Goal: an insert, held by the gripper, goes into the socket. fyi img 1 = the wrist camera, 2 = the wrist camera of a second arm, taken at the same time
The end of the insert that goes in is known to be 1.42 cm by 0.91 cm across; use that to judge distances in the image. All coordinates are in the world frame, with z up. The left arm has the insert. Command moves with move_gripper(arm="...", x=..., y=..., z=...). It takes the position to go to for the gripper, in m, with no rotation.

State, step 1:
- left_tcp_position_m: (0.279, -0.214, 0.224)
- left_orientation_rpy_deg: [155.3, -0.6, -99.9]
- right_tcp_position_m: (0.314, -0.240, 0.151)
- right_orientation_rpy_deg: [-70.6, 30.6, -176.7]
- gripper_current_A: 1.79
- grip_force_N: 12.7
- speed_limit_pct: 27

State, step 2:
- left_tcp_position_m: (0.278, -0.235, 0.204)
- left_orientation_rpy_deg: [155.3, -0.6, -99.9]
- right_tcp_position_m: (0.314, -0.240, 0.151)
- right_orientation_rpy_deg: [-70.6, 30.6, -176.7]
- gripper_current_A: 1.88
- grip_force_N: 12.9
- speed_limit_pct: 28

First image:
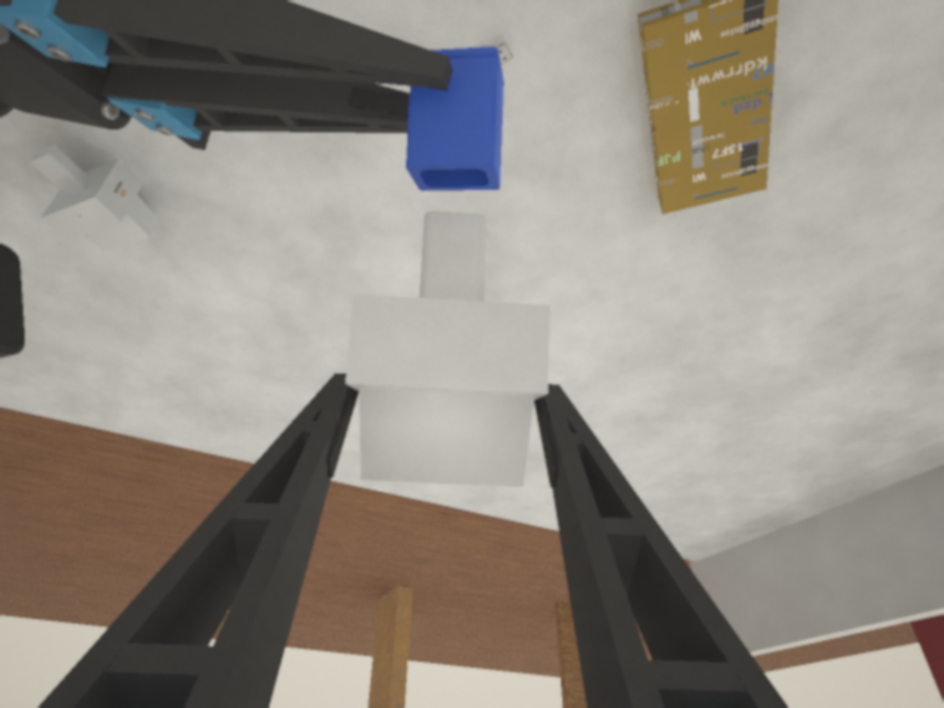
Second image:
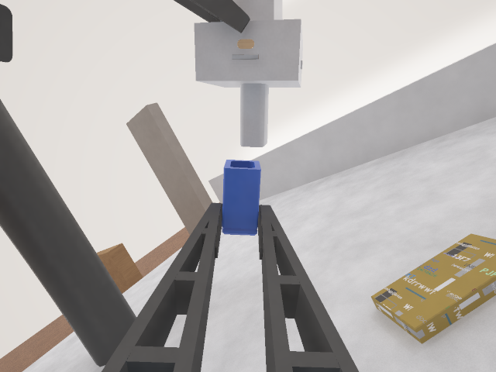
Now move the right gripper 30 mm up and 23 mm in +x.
move_gripper(arm="right", x=0.337, y=-0.240, z=0.181)
